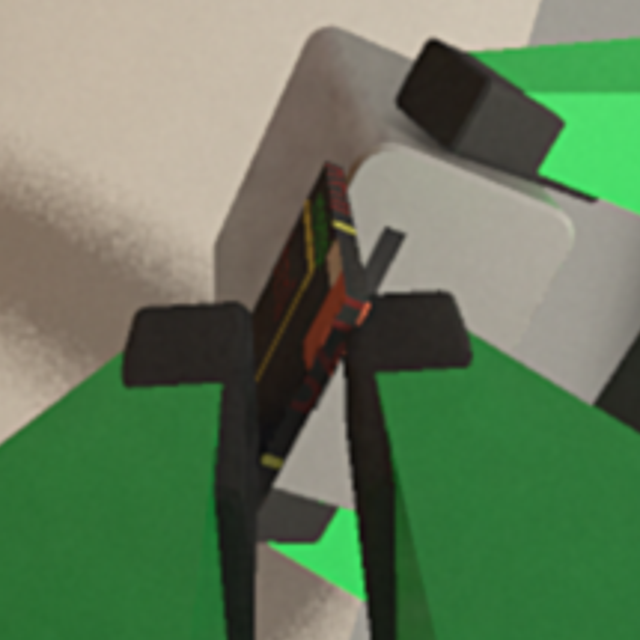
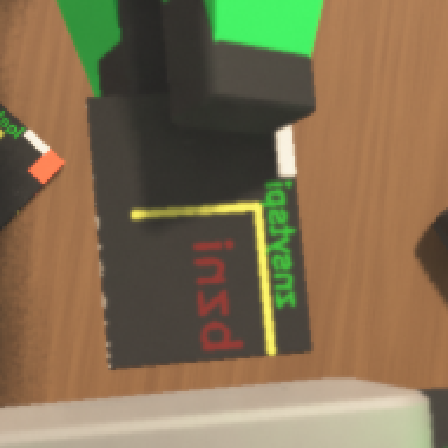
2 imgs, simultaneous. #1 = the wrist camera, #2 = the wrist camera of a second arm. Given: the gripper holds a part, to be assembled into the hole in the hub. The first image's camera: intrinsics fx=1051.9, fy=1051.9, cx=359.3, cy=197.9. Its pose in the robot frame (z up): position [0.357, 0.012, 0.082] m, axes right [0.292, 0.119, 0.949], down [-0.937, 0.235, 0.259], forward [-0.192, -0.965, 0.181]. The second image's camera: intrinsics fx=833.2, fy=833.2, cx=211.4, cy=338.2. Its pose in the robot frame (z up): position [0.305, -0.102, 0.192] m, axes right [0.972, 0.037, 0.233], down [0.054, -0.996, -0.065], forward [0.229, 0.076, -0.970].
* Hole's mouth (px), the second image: (170, 397)
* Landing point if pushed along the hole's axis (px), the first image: (285, 248)
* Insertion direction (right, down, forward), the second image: [0.08, 1.00, 0.02]
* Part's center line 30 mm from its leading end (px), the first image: (292, 410)
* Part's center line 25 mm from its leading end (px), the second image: (192, 152)
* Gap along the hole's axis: 3.0 mm
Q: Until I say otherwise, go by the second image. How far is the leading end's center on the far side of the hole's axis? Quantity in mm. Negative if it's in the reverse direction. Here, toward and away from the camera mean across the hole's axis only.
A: 11.1
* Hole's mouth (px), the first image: (349, 321)
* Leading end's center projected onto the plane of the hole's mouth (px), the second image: (213, 386)
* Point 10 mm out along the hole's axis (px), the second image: (162, 302)
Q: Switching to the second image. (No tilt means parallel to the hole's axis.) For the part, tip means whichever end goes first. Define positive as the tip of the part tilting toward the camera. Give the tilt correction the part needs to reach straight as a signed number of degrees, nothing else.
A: -3.6
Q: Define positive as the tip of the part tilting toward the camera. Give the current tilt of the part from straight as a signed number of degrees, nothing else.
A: 3.6
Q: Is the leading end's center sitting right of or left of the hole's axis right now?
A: Right
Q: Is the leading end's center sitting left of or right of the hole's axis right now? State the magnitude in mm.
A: Right, 4.8 mm
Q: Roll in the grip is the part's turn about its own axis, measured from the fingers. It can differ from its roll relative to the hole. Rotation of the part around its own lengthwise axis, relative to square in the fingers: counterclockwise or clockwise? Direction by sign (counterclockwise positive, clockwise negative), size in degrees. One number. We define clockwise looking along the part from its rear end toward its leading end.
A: -27.0
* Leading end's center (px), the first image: (287, 259)
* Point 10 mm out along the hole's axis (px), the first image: (361, 366)
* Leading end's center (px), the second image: (211, 361)
